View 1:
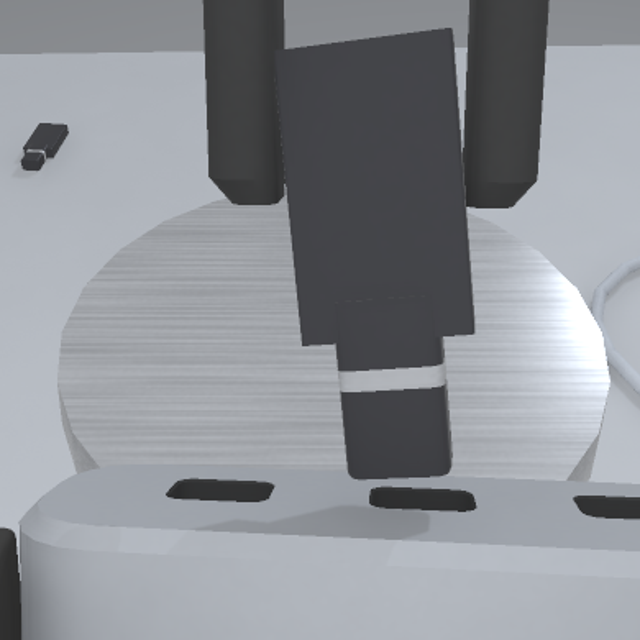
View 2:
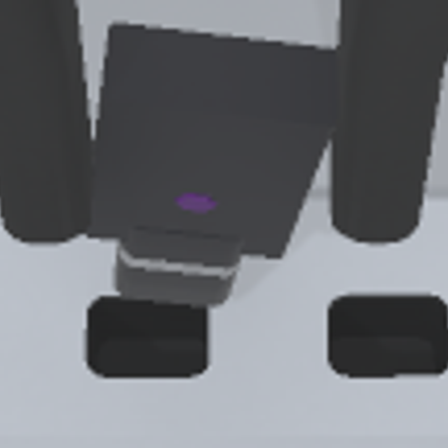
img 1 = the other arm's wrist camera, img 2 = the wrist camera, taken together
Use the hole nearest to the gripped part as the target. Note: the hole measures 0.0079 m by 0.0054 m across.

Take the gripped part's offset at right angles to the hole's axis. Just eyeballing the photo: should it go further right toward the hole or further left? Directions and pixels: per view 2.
It should go further left.

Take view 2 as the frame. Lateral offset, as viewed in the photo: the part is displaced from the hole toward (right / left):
Right

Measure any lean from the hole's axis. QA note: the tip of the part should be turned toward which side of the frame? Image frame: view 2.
Right

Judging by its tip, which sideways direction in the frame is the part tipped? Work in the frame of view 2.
Left

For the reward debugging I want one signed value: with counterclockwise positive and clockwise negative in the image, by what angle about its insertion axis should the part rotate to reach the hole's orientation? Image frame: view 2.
5°

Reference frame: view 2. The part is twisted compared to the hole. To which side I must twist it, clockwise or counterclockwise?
Counterclockwise

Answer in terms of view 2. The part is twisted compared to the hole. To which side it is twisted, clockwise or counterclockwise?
Clockwise

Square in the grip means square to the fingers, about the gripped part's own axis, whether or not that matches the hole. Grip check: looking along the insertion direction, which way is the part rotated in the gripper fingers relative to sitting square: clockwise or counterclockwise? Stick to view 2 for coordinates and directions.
Clockwise

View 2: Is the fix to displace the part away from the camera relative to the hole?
No

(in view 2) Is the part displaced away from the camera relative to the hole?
Yes
